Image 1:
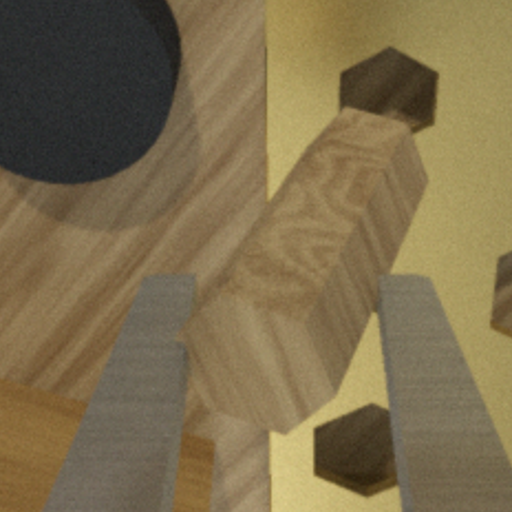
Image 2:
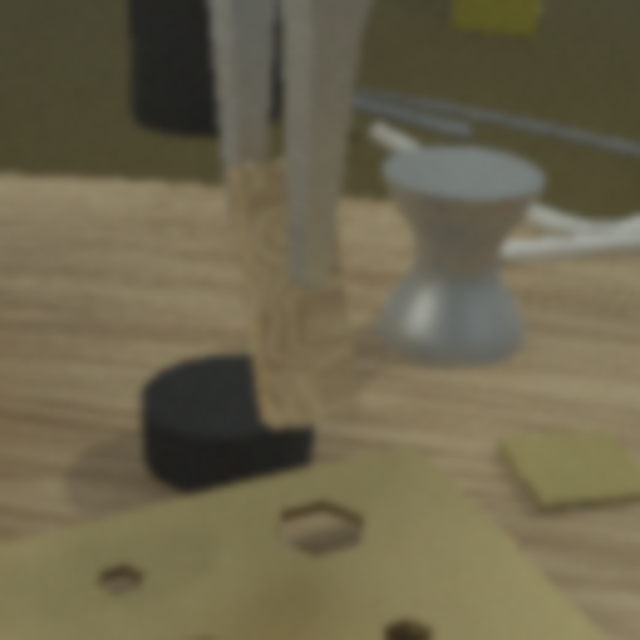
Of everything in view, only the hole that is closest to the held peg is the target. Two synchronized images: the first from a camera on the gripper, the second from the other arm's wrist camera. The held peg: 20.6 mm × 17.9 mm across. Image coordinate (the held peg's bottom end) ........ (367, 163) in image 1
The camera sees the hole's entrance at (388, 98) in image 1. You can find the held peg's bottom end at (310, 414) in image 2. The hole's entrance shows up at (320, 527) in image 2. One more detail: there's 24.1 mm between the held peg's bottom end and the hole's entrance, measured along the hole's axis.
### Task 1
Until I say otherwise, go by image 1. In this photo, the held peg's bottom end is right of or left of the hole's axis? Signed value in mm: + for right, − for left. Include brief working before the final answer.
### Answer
Tip at (367, 163), hole at (388, 98)
Gap along the axis ≈ 24.1 mm
Pushed straight in, it lands at (357, 98)
Its miss has a component of 29.8 px left
Scale that way ≈ 5.46 px/mm
Offset = 29.8 / 5.46 = 5.5 mm
Answer: -5.5
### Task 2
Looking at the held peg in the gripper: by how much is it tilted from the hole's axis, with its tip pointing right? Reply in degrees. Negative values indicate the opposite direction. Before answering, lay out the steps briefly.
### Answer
Tip at (367, 163)
50 mm back along its center line: (256, 360)
If it were straight, that would be at (399, 374)
The difference has a component of 138.6 px left
At about 8.5 px/mm, that's 138.6 / 8.5 = 16.3 mm
Its back end leans asin(16.3 / 50) = 19° that way, so its tip points right
Answer: 19
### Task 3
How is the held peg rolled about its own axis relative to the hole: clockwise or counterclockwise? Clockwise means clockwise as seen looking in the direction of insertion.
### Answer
counterclockwise
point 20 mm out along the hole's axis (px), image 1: (399, 150)
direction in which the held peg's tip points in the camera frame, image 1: [0.33, -0.44, 0.84]
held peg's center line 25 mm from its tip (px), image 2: (294, 292)
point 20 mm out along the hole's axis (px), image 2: (321, 445)
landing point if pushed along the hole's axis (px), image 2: (308, 513)
